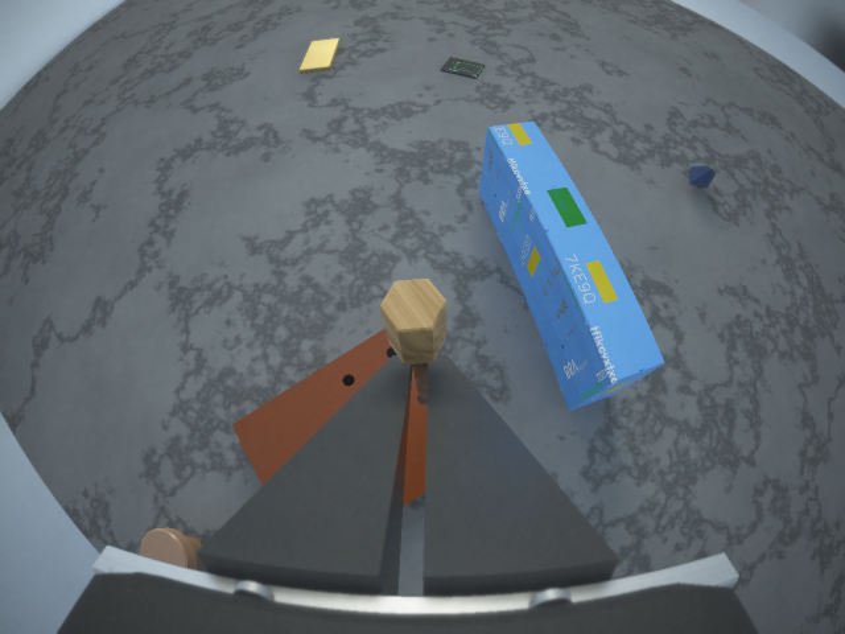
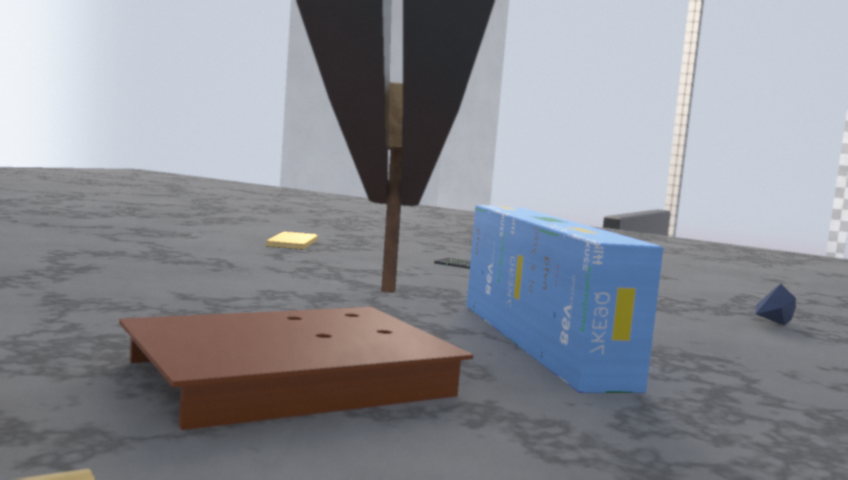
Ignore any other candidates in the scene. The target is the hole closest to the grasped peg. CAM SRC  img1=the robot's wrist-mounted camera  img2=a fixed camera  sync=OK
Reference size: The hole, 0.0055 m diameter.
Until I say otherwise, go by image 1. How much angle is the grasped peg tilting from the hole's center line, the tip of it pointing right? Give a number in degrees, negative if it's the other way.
+1
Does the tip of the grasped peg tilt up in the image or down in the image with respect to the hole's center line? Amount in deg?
4 degrees down
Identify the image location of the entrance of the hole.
[424, 398]
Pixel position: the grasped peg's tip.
[424, 392]
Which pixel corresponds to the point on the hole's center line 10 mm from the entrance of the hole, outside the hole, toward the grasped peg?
[423, 393]
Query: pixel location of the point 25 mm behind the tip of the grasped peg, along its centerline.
[421, 371]
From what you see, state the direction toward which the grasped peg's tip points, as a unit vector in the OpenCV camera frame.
[0.03, 0.44, 0.90]
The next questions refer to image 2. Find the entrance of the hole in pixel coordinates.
[384, 331]
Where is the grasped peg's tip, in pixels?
[388, 291]
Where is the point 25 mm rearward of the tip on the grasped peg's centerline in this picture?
[392, 222]
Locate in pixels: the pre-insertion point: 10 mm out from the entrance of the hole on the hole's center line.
[386, 304]
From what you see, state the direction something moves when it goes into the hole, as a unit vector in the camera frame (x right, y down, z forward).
[-0.08, 0.99, 0.12]
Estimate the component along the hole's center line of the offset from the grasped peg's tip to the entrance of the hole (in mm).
14.9
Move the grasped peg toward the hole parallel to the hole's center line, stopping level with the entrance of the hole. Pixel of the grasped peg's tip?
[385, 332]
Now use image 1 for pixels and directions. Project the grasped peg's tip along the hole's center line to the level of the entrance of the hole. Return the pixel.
[424, 400]
